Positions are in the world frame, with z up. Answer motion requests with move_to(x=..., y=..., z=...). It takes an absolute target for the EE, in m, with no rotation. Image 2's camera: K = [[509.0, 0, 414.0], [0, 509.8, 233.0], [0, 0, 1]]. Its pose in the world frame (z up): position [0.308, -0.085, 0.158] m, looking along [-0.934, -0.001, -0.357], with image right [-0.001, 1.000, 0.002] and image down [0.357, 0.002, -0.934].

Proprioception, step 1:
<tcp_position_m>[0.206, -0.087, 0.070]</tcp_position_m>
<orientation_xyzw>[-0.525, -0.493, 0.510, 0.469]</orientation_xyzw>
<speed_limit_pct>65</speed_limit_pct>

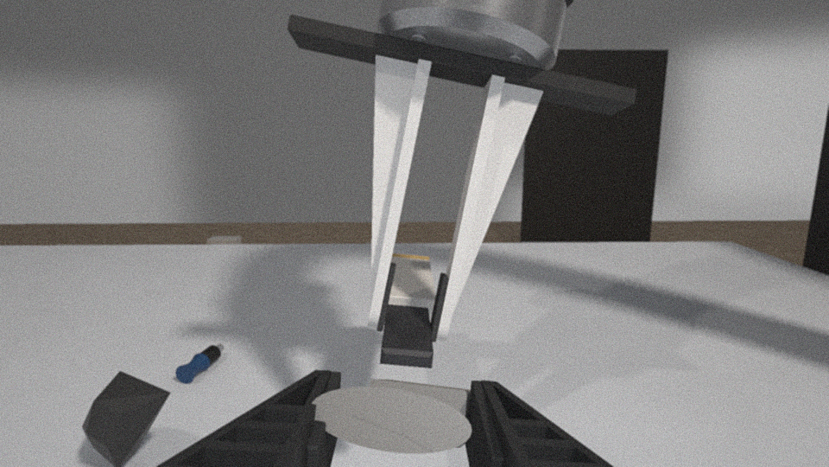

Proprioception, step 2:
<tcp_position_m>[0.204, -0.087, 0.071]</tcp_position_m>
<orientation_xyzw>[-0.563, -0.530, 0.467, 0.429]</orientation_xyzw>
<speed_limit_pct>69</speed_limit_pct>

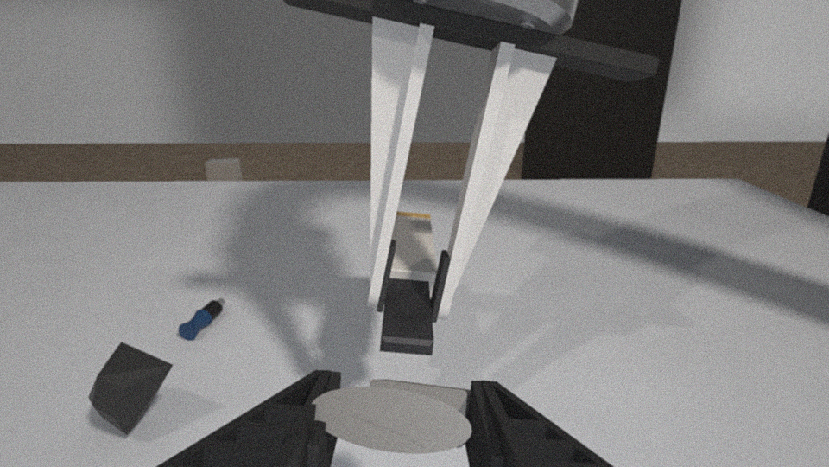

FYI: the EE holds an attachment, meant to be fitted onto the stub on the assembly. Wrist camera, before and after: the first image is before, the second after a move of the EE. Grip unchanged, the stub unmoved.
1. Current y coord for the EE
-0.087
